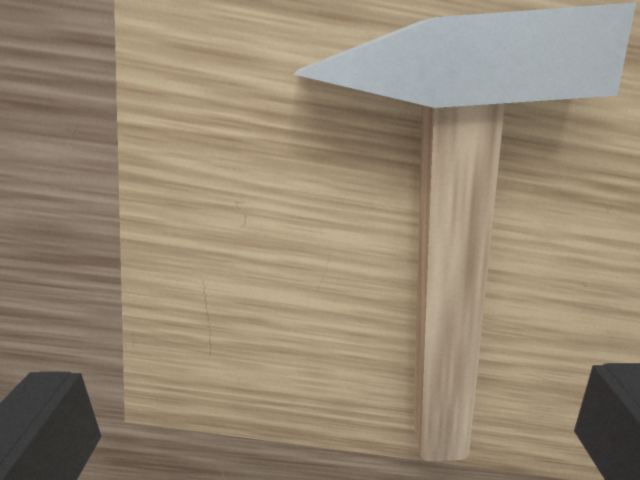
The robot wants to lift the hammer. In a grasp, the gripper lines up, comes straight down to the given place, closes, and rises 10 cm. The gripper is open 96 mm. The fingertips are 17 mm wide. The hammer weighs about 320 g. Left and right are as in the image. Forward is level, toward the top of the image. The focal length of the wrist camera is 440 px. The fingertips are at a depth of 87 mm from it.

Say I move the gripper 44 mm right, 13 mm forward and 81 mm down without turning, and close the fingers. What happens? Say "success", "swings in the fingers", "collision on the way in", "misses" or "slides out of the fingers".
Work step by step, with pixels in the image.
Open fingertips: (320, 205) and (595, 199)
Their height above the table: 5 mm
Way in: clear.
The fingers overlap it by 12 mm from their tips.
Width at the pads: 20 mm
Once gripped, the pads press on it head-on.
Weight: about 320 g
Center of mass: (473, 89), 38 mm horizontally from the middle of where it's gripped
The pads can hold that.
Answer: success

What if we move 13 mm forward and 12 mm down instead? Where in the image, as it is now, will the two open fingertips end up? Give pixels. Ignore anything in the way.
(107, 312) and (565, 304)
